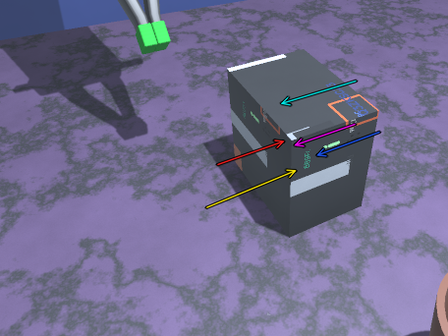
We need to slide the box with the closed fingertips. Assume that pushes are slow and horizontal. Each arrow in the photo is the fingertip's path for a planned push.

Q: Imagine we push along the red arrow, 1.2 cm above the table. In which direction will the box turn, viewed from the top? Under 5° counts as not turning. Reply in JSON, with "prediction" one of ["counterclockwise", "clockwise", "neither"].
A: {"prediction": "clockwise"}
